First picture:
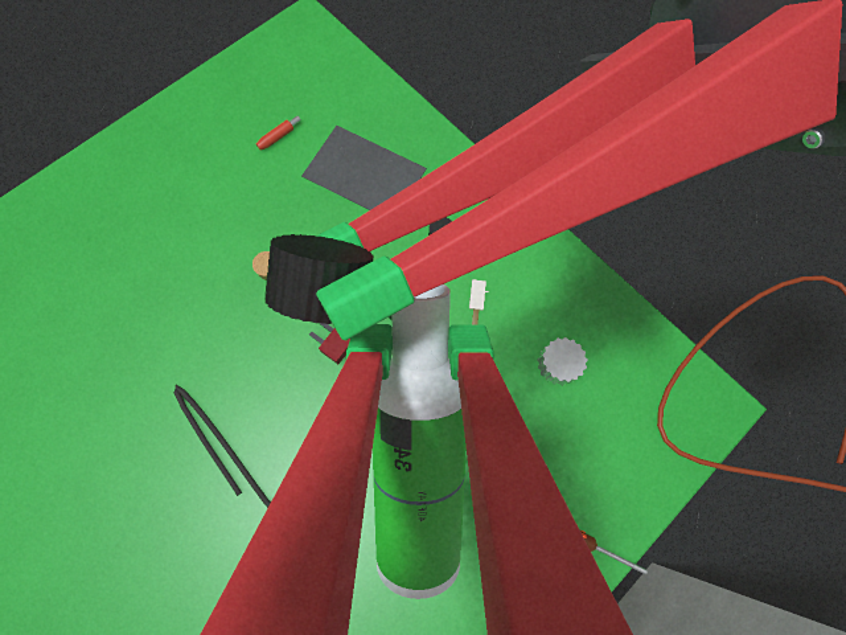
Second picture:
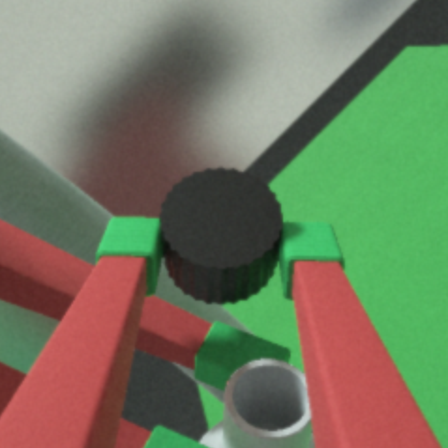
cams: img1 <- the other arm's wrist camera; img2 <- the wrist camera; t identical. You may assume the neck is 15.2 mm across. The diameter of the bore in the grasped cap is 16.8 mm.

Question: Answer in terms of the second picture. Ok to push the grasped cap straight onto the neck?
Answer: Not yet. Tilt the grasped cap's back end 11° to the far side, pivoting on its leading end. Move the grasped cap 10 mm right and 28 mm to the near side. Then guide it straight on.
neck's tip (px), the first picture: [420, 289]
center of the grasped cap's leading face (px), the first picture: [315, 304]
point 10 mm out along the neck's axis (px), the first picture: [421, 251]
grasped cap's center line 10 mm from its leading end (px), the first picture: [321, 261]
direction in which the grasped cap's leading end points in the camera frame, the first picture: [-0.19, 0.92, 0.33]
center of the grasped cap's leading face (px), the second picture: [220, 254]
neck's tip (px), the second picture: [270, 396]
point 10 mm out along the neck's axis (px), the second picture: [274, 361]
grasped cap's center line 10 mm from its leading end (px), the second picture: [221, 225]
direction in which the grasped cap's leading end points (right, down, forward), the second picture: [-0.02, 0.58, 0.82]
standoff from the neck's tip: 3 mm
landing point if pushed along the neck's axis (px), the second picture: [220, 265]
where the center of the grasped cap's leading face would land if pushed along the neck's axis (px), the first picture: [316, 318]

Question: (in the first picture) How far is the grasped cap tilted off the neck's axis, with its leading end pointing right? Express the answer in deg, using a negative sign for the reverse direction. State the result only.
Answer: -11

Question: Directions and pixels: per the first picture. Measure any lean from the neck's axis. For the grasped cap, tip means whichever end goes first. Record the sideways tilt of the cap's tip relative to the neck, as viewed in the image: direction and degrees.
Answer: Left, 11°
